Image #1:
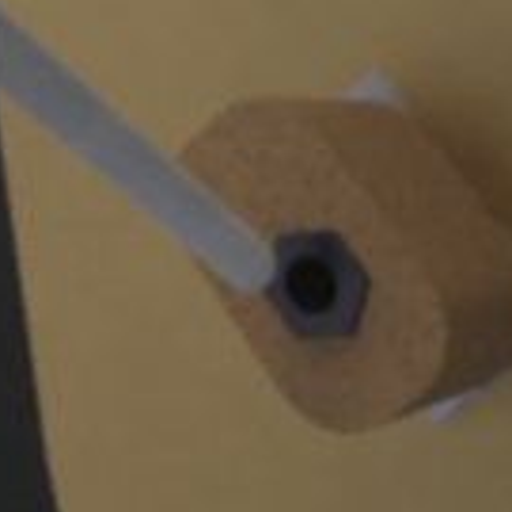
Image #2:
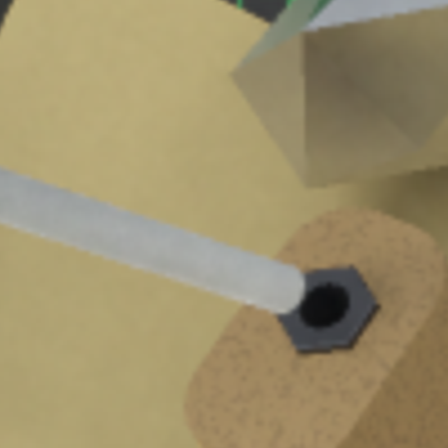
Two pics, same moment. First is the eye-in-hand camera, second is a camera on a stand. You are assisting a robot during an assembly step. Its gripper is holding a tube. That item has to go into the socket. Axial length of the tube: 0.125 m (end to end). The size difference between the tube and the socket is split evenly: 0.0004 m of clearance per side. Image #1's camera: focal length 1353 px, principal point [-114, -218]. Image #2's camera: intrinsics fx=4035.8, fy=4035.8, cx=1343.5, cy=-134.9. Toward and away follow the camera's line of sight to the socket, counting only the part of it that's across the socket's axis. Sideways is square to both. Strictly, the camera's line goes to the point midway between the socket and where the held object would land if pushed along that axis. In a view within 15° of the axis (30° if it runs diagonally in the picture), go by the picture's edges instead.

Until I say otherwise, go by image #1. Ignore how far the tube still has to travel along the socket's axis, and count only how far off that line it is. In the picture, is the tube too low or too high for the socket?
It's too high in the picture.

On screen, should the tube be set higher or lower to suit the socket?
lower

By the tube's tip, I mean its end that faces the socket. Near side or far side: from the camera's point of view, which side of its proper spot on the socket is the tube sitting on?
Far side

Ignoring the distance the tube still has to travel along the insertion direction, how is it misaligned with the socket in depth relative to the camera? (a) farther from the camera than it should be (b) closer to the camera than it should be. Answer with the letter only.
a

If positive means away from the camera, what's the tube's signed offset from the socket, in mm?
+1.7 mm

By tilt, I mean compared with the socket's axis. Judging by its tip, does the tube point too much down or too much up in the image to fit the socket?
down

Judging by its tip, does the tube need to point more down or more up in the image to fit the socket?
up

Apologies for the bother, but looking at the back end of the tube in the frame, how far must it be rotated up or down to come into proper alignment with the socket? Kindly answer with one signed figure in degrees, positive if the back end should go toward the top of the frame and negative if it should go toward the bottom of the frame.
-26°
